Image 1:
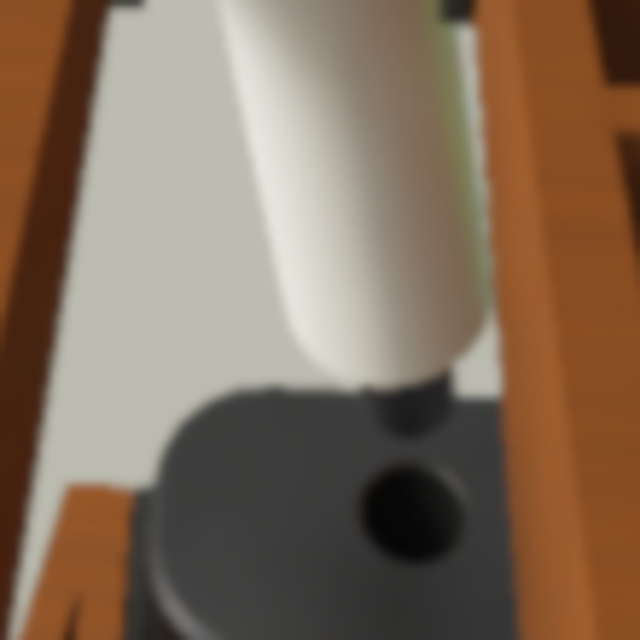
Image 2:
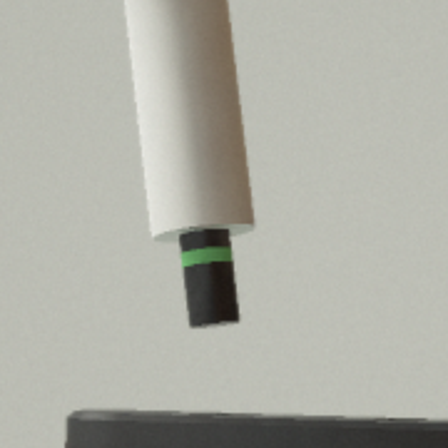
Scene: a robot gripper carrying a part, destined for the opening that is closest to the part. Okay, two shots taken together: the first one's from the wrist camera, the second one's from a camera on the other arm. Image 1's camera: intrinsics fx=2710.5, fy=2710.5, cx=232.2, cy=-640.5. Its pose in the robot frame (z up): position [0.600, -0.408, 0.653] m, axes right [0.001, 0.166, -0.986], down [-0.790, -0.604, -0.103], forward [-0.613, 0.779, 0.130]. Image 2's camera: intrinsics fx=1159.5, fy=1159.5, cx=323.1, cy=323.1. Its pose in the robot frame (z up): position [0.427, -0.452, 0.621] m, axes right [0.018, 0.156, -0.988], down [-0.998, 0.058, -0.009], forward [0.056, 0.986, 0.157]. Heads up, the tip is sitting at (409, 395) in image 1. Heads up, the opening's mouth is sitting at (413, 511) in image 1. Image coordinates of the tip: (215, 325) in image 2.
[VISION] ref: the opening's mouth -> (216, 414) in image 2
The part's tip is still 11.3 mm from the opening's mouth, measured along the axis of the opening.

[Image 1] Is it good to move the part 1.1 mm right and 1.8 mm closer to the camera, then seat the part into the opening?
Not yet. Swing the part's rear end 9° right, pivoting on its tip. Then make that move, and slide it straight in.
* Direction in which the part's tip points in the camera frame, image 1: [0.14, 0.79, 0.60]
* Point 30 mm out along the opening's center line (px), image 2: (224, 178)
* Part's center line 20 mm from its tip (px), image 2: (196, 171)
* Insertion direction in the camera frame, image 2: [-0.03, 1.00, -0.05]
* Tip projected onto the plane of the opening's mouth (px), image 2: (212, 413)
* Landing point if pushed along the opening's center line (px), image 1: (400, 485)
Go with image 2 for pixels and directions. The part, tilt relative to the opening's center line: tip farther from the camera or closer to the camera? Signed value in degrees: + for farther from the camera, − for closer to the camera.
-1
